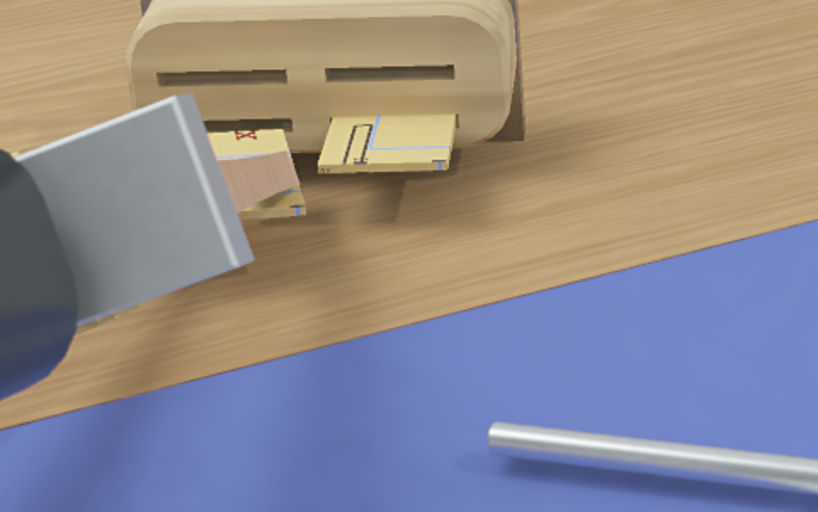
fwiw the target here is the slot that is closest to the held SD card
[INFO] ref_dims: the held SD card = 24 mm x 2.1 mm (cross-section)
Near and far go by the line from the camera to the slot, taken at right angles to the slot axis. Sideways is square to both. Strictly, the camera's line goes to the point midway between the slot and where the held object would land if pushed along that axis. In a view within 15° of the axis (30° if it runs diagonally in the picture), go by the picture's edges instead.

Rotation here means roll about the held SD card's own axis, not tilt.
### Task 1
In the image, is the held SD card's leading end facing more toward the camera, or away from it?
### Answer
away
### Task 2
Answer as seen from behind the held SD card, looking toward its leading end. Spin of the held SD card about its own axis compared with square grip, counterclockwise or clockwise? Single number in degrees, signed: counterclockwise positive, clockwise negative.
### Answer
-29
